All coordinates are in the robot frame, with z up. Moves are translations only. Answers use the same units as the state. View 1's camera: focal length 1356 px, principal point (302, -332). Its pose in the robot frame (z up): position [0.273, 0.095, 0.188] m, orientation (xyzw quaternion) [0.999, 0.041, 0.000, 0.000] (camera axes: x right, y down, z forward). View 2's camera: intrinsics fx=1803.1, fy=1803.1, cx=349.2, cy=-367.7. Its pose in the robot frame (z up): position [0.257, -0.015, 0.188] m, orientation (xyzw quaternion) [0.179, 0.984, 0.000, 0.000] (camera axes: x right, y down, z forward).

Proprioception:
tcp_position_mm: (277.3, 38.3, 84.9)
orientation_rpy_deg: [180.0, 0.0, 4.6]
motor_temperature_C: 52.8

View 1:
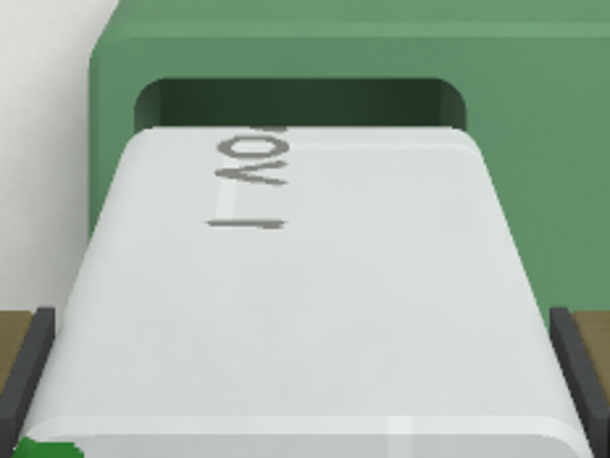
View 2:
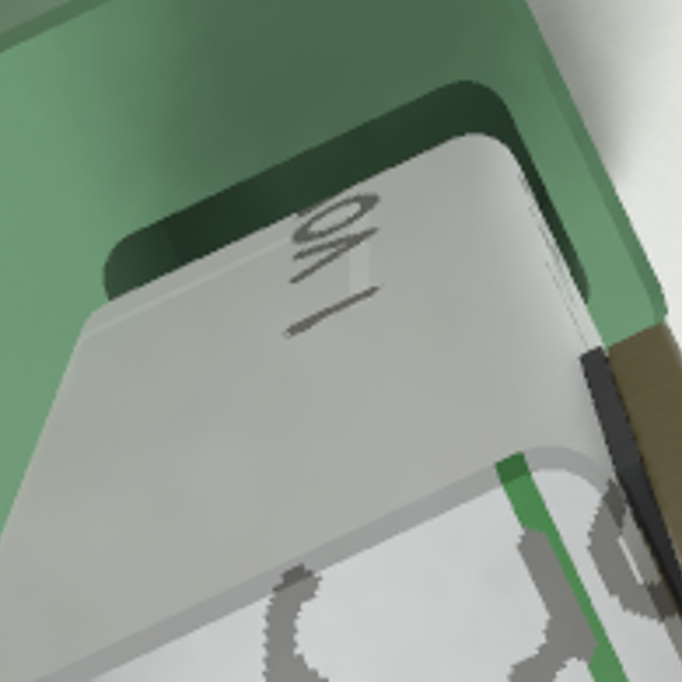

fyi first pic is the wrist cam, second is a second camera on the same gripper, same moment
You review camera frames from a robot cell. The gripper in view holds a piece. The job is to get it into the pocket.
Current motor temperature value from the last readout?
52.8 C

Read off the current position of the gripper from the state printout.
(277.3, 38.3, 84.9)
